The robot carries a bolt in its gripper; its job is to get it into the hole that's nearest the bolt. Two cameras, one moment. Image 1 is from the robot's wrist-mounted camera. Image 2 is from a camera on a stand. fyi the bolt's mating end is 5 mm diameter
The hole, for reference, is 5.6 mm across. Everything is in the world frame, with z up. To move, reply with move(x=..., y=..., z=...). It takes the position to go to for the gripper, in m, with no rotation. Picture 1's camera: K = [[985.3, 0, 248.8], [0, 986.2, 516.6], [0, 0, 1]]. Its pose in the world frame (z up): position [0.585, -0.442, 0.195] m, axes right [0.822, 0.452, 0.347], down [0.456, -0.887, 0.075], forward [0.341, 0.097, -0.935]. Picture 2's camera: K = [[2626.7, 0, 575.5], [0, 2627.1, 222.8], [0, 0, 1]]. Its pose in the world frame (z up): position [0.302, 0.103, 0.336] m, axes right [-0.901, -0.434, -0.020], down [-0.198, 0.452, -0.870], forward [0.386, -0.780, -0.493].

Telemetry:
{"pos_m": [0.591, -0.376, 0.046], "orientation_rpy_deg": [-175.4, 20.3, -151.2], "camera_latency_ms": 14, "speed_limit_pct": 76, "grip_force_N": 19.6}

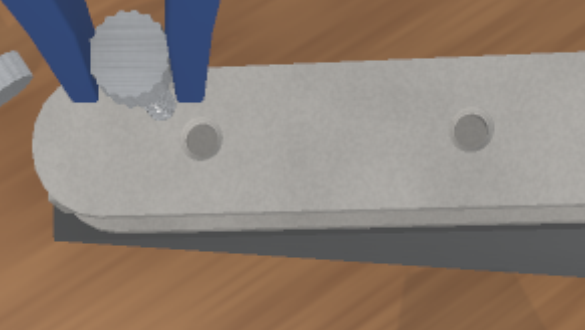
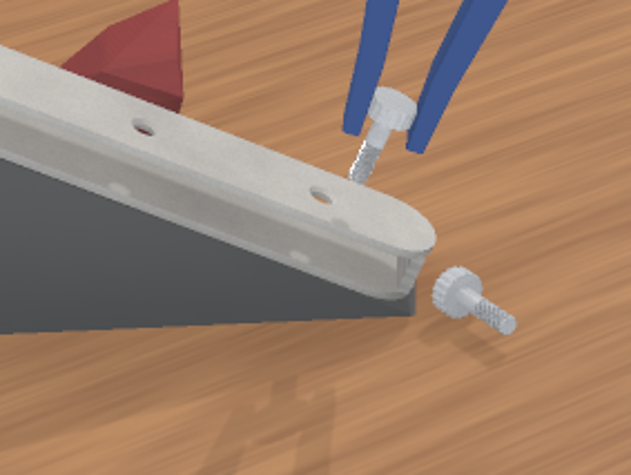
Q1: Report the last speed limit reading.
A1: 76%
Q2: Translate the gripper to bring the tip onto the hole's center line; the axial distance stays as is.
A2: move(x=0.596, y=-0.376, z=0.048)
